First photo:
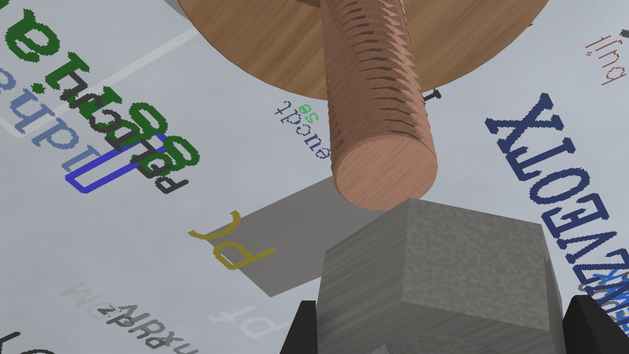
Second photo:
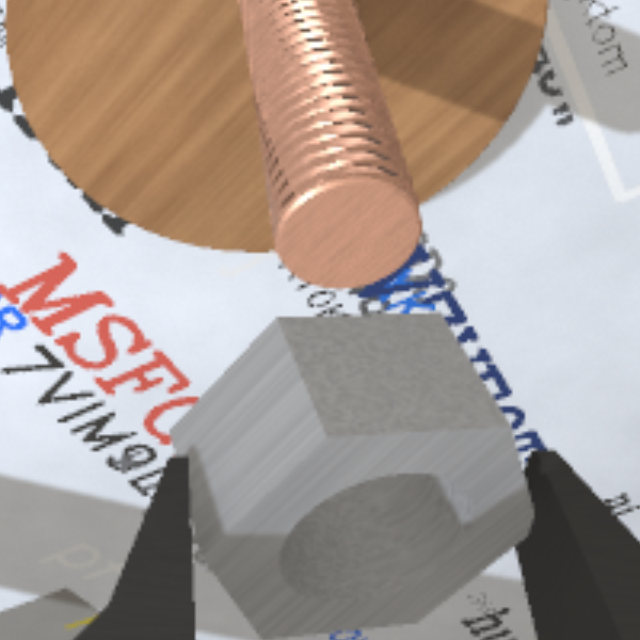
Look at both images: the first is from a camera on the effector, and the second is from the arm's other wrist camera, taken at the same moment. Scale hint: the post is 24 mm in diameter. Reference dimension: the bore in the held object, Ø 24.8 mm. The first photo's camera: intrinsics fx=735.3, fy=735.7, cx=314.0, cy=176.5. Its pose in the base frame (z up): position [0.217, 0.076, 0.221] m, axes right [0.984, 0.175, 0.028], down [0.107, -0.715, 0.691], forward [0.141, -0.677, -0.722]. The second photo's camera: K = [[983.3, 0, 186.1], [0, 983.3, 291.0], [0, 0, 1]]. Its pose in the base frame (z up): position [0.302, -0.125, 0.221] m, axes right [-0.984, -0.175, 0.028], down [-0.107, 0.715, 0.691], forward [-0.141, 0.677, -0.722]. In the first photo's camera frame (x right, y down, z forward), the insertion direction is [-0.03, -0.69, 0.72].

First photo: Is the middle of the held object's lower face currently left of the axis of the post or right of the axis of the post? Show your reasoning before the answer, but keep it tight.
Leading end at (443, 273), post at (385, 176)
Gap along the axis ≈ 31.8 mm
Pushed straight on, it lands at (420, 157)
Its miss has a component of 38.1 px right
Scale that way ≈ 4.62 px/mm
Offset = 38.1 / 4.62 = 8.2 mm
So: Right
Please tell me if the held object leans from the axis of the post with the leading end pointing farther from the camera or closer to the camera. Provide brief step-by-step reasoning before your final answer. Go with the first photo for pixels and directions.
If it were straight, the held object would be seen about 52° from end-on
It's seen about 55° from end-on
Its rear end leans 55 - 52 = 3° farther from the camera, so its leading end points closer to the camera
So: Closer
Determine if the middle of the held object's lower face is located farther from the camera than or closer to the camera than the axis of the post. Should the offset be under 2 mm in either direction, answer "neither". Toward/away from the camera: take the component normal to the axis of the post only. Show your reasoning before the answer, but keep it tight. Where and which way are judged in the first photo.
The first photo: leading end at (443, 273), post at (385, 176)
The second photo: leading end at (326, 420), post at (349, 238)
Let g be the gap along the axis, d the offset away from the first photo's camera, and s the offset to the right in the first photo
s ≈ 8.2 mm
In the first photo it looks 19.2 mm out along the axis: 0.7 g + 0.72 d - 0.03 s = 19.2
In the second photo it looks 23.7 mm out along the axis: 0.67 g - 0.74 d - 0.06 s = 23.7
Solving: g = 31.8 mm, d = -3.9 mm
So: Closer
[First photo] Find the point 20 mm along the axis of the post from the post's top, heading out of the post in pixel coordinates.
(395, 245)
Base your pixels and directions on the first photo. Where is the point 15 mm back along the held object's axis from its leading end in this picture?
(441, 345)
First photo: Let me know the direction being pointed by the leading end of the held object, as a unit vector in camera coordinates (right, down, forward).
[0.14, -0.73, 0.66]
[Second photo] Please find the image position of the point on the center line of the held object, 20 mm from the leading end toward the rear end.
(376, 538)
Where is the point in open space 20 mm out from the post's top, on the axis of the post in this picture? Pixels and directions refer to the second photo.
(369, 330)
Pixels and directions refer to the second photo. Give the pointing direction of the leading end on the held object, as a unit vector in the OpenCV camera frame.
[-0.20, -0.62, 0.76]
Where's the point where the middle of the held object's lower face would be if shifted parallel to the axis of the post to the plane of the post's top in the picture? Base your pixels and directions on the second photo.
(300, 265)
